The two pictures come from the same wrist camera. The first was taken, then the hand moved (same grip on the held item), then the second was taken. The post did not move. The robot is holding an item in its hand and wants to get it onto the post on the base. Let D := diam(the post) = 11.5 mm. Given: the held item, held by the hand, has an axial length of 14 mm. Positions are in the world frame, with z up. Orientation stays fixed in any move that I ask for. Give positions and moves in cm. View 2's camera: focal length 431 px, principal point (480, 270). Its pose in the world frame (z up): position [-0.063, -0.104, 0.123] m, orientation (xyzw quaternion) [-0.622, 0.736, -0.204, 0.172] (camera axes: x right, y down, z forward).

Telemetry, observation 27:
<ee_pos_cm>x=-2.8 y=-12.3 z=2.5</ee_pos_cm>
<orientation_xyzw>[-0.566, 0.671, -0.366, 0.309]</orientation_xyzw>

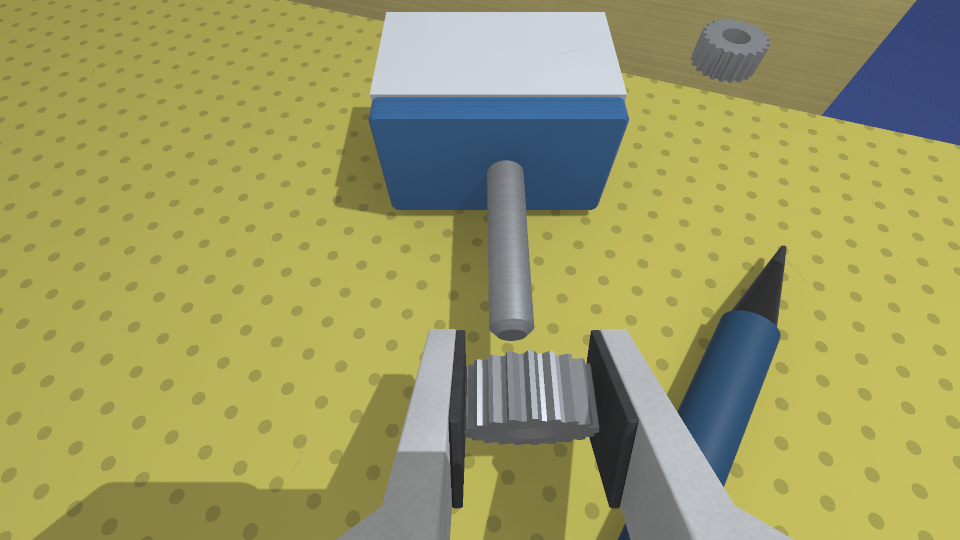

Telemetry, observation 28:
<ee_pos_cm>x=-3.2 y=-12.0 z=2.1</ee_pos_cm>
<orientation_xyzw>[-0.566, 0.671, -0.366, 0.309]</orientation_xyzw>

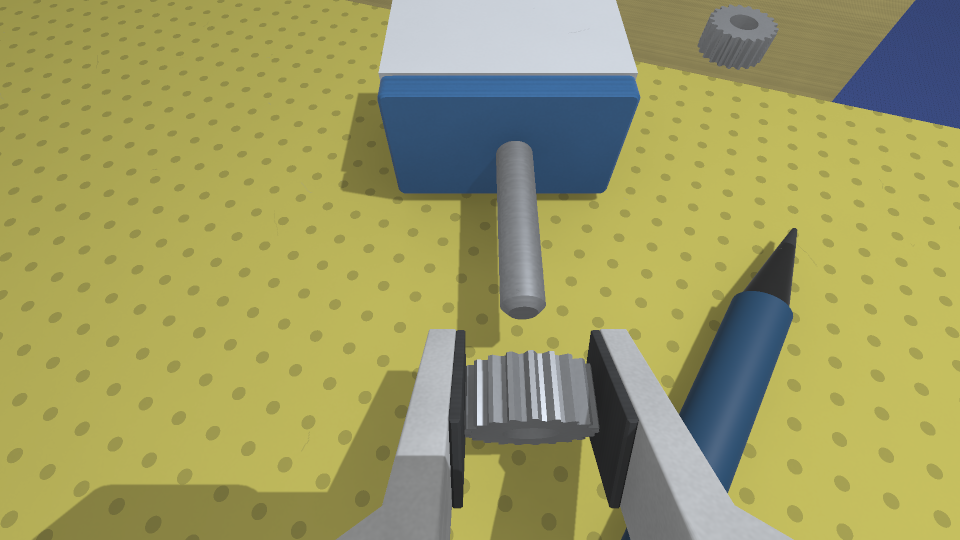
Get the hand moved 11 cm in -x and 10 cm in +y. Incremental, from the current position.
x=-11.0 y=10.0 z=0.0
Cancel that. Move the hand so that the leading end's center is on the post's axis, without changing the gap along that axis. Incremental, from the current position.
x=0.0 y=0.0 z=0.0
